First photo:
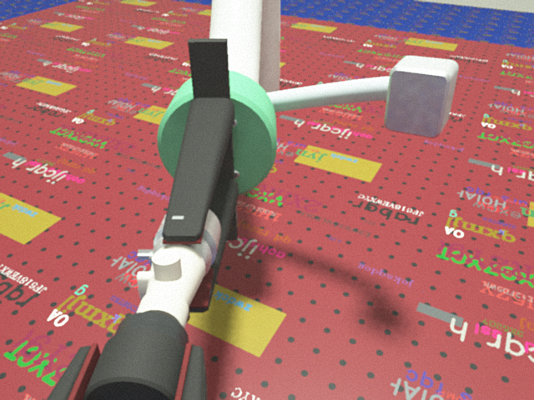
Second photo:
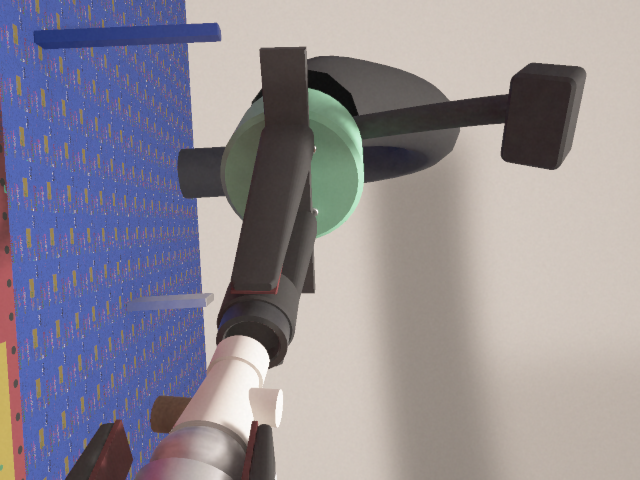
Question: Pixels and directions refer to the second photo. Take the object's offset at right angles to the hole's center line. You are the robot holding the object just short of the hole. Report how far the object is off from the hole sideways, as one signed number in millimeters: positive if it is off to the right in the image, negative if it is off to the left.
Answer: -1.7 mm
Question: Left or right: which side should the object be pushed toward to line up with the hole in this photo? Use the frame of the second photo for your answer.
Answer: right
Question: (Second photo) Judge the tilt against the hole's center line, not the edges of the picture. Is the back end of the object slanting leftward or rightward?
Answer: It slants leftward.
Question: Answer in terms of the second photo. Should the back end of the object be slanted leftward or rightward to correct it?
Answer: It should be slanted rightward.
